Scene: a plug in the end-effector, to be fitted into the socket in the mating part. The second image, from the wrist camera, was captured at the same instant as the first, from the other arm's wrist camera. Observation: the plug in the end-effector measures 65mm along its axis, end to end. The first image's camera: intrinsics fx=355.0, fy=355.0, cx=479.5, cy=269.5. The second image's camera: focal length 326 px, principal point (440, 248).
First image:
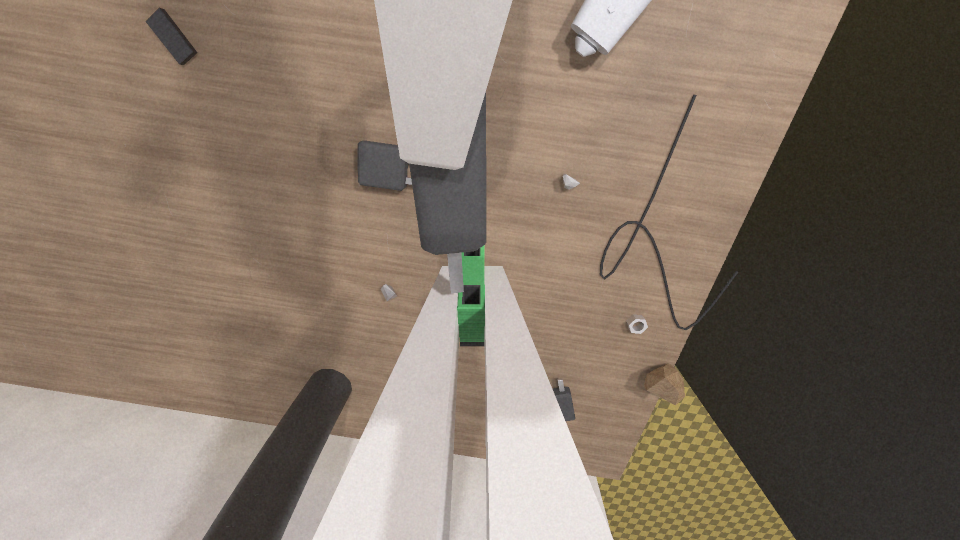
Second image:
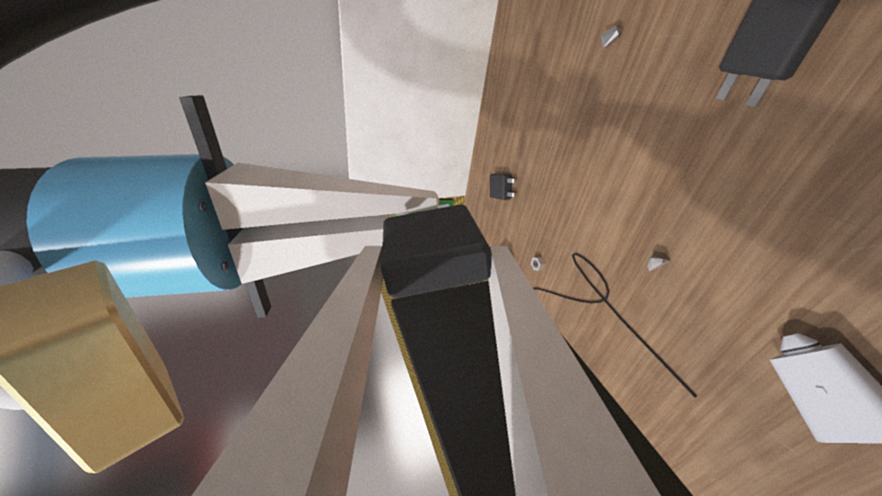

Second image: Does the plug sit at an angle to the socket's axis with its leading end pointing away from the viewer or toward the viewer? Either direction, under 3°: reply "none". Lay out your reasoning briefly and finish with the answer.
If it were straight, the plug would be seen about 23° from end-on
It's seen about 22° from end-on
Its rear end leans 23 - 22 = 1° toward the viewer, so its leading end points away from the viewer
=> none
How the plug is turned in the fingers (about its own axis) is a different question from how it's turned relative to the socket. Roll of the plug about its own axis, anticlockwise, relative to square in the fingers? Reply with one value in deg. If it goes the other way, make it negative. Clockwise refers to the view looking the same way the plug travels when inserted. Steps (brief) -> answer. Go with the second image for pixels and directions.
Across its leading end, its midline runs from (398, 216) to (448, 206)
Square in the fingers, that would run from (398, 212) to (449, 210)
So it's rolled about 8° anticlockwise
=> 8
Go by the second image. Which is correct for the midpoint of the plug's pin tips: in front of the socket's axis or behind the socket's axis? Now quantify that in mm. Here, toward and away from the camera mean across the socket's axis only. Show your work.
The second image: leading end at (423, 211), socket at (424, 220)
The first image: leading end at (453, 266), socket at (471, 270)
Let g be the gap along the axis, d the offset away from the second image's camera, and s the offset to the right in the second image
s ≈ -1.2 mm
In the second image it looks -4.6 mm out along the axis: 0.41 g + 0.91 d + 0.01 s = -4.6
In the first image it looks 1.4 mm out along the axis: 0.69 g - 0.13 d + 0.71 s = 1.4
Solving: g = 2.1 mm, d = -6.0 mm
=> In front, 6.0 mm
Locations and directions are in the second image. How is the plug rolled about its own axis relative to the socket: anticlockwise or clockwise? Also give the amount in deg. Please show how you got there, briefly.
Across its leading end, its midline runs from (398, 216) to (448, 206)
Matched to the socket, that would run from (398, 212) to (449, 210)
So it's rolled about 8° anticlockwise
=> Anticlockwise, 8°
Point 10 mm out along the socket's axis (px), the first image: (471, 248)
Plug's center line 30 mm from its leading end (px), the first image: (447, 184)
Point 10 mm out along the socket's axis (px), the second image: (424, 227)
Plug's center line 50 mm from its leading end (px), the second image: (434, 255)
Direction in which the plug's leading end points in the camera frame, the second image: [-0.14, -0.47, 0.87]
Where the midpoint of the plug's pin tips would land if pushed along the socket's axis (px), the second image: (424, 210)
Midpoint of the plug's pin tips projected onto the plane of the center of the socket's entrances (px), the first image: (454, 270)
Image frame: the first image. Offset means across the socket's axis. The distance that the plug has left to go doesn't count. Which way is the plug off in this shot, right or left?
It's off to the left.
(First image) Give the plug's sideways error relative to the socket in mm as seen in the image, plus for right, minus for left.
-6.2 mm
